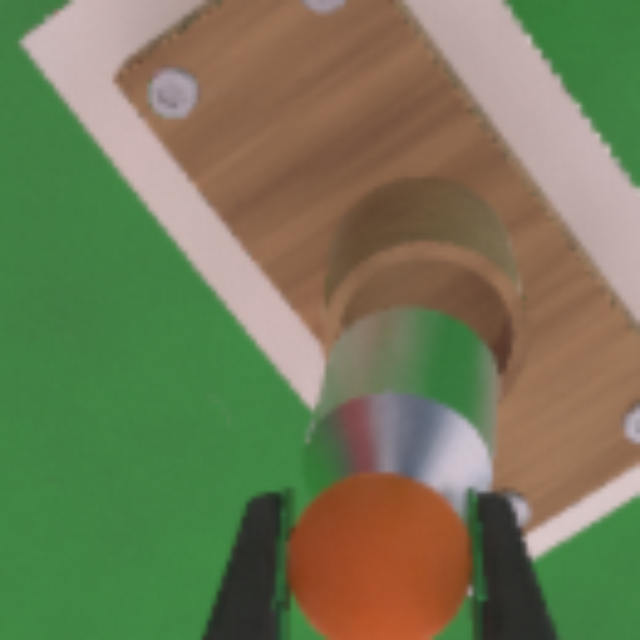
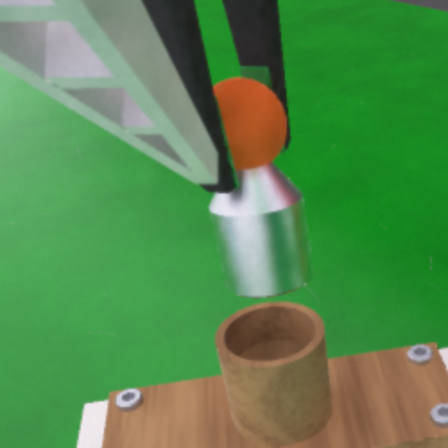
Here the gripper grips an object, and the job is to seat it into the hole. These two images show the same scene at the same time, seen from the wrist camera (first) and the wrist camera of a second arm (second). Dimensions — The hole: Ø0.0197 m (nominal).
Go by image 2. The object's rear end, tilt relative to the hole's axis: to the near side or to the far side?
Far side

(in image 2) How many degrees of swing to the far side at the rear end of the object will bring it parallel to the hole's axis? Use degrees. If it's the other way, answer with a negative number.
-9

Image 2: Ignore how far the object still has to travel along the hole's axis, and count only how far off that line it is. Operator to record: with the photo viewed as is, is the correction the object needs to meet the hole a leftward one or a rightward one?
Leftward

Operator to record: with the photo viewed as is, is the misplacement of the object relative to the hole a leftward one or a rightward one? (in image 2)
Rightward

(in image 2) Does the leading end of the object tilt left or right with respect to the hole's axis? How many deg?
Right, 1 degree

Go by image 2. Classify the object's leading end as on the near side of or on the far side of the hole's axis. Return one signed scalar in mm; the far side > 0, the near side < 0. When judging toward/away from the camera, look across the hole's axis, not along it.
0.8
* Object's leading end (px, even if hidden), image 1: [412, 379]
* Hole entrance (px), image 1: [425, 339]
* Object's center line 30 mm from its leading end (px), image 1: [380, 557]
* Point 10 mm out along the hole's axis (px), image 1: [428, 377]
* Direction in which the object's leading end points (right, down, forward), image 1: [0.10, -0.31, 0.94]
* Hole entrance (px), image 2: [270, 332]
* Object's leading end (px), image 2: [270, 279]
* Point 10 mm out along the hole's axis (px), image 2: [263, 293]
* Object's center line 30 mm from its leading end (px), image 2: [243, 129]
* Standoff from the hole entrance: 12.5 mm
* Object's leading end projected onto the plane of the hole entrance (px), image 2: [277, 328]
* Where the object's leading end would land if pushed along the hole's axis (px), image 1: [410, 331]
